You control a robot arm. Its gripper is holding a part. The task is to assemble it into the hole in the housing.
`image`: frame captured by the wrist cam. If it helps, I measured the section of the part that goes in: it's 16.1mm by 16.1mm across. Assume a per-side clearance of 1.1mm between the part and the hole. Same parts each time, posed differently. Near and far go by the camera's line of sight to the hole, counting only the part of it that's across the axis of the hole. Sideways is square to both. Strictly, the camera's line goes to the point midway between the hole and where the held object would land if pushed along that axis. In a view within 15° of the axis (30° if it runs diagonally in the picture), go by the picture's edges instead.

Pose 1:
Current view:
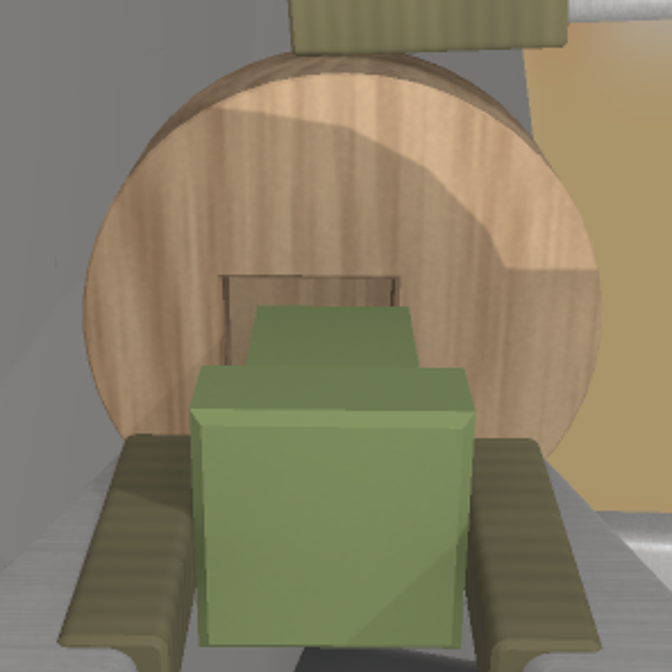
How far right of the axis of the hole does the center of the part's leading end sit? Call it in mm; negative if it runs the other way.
+2.7
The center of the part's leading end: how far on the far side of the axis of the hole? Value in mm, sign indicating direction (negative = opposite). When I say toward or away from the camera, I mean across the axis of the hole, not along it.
+1.3
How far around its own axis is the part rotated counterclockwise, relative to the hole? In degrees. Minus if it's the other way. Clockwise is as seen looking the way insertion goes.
0.0

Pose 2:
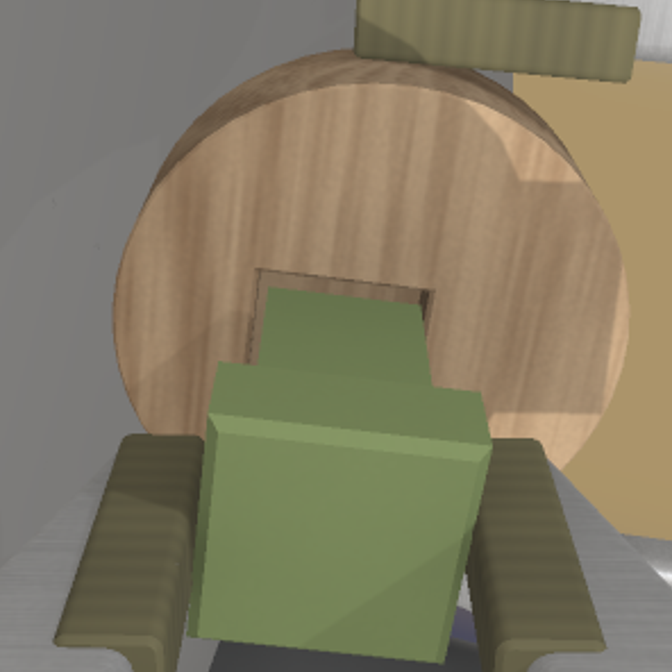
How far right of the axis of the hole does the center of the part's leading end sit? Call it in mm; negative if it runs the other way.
+0.2
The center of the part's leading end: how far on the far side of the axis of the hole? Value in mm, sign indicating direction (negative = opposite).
-0.6
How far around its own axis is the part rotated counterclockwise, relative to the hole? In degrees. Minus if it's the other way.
0.0

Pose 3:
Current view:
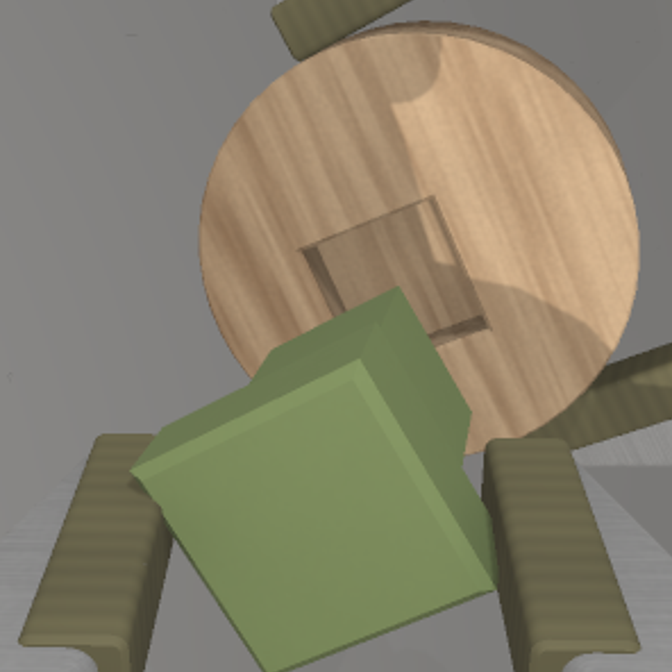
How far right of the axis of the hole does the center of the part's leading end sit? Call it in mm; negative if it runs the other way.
+1.6
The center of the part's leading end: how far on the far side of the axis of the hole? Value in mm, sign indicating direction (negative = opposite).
+1.5
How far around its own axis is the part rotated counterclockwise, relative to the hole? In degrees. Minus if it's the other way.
+5.9

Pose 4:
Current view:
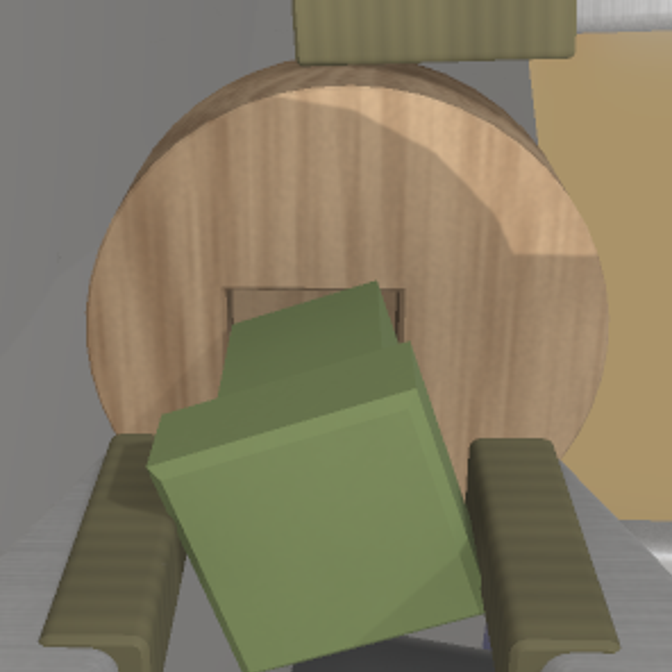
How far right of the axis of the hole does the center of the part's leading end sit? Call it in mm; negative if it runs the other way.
+1.7
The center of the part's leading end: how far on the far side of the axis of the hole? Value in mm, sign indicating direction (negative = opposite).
-0.5
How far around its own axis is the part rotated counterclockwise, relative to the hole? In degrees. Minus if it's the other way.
+19.1

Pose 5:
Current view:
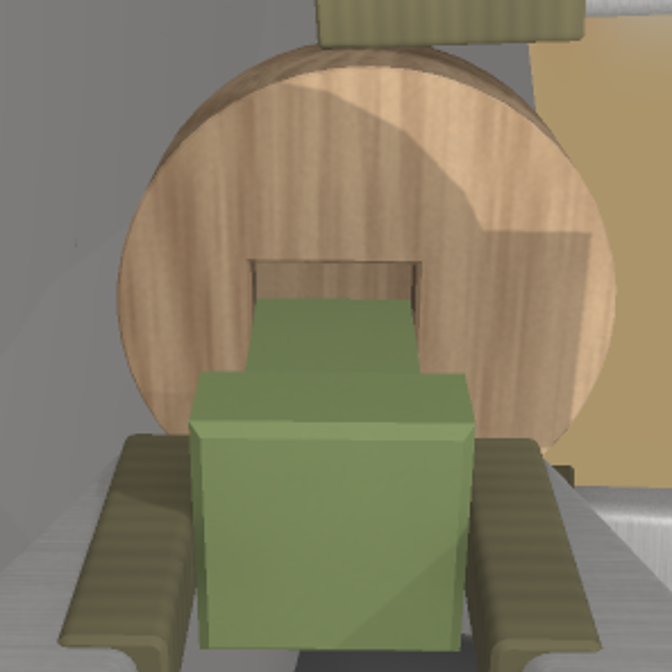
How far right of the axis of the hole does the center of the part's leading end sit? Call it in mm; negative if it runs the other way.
0.0
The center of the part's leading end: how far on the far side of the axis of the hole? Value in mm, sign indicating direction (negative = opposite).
0.0
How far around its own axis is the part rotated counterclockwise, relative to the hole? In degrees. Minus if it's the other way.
0.0

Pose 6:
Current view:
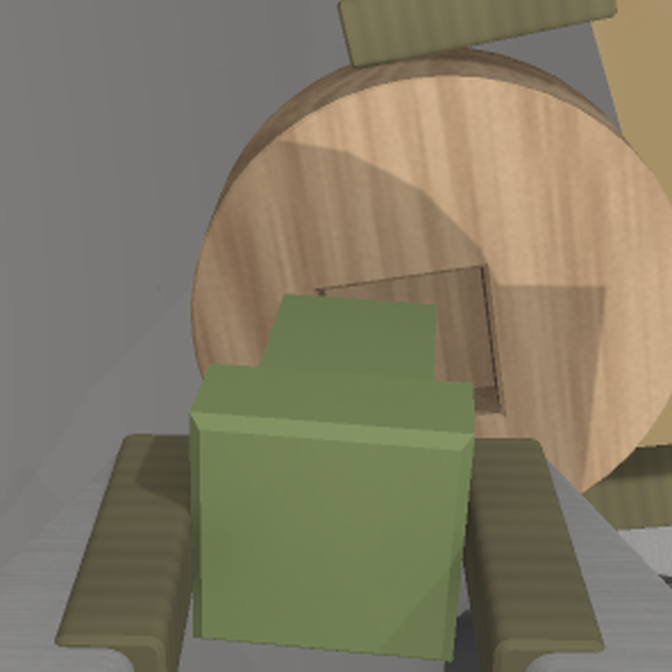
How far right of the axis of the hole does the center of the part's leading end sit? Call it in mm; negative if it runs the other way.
-6.2
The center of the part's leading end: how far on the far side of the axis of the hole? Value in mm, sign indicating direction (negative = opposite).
-1.7
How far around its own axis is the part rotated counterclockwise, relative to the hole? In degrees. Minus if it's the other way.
-11.5

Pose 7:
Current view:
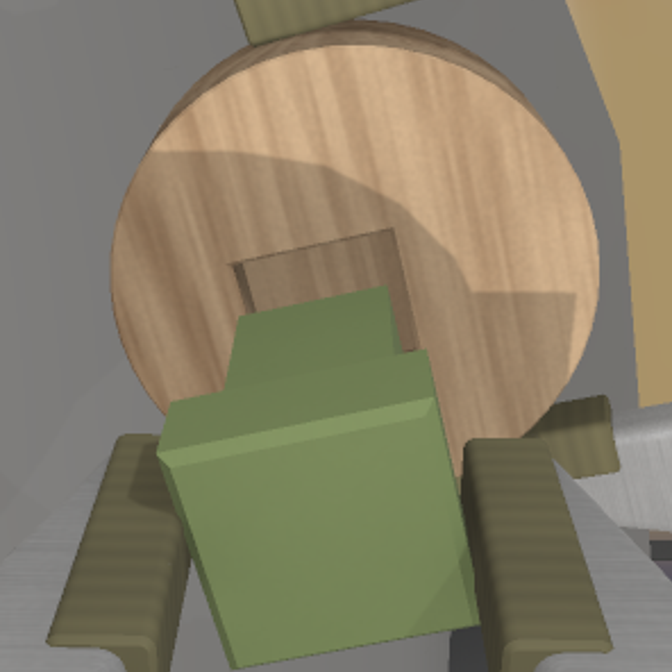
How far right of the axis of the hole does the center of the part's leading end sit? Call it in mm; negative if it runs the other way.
+0.2
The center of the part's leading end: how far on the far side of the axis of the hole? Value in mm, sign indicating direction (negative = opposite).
+0.8
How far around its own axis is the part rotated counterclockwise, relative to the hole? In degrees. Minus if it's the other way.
0.0
